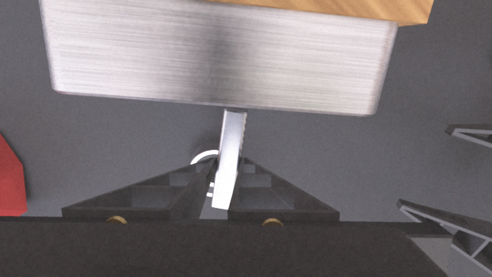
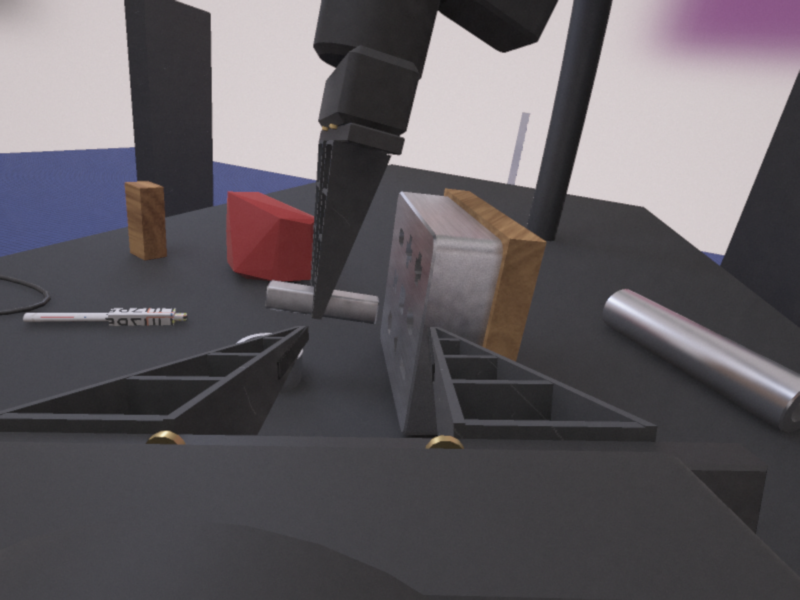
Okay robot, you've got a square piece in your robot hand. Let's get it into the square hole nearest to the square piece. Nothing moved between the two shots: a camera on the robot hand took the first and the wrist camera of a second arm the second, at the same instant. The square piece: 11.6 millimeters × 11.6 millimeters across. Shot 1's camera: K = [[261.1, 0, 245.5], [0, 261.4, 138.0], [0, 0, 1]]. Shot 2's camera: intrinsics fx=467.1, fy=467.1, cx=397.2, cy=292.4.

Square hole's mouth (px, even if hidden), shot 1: (233, 85)
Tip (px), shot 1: (236, 109)

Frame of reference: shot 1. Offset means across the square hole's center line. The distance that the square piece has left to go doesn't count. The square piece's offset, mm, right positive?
2.3 mm

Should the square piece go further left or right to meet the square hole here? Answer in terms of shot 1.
left

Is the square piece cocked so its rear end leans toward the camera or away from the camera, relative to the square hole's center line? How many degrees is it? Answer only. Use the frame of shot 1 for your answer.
Toward, 4°

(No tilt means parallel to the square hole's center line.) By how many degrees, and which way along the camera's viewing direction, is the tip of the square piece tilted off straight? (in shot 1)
4° away from the camera
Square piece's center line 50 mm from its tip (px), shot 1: (222, 200)

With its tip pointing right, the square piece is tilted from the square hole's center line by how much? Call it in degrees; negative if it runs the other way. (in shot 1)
+4

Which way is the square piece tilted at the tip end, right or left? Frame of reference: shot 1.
Right
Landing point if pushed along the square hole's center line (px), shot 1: (238, 84)
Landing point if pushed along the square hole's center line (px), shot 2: (401, 311)

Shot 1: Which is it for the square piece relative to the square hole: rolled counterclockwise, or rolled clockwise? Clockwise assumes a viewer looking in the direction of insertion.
Counterclockwise

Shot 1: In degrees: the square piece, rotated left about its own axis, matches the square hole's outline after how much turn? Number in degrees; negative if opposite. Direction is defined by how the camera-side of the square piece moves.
-6
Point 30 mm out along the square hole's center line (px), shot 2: (340, 295)
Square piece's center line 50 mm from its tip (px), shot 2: (272, 294)
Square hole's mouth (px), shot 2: (402, 299)
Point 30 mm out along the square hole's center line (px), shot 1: (228, 147)

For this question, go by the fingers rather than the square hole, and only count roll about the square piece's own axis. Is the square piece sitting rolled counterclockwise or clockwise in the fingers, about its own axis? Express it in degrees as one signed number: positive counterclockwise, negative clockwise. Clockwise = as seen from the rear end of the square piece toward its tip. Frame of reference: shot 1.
0
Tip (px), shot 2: (376, 310)

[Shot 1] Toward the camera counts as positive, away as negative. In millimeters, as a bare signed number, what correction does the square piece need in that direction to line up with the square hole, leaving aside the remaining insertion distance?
5.7

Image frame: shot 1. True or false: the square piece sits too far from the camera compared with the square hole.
True
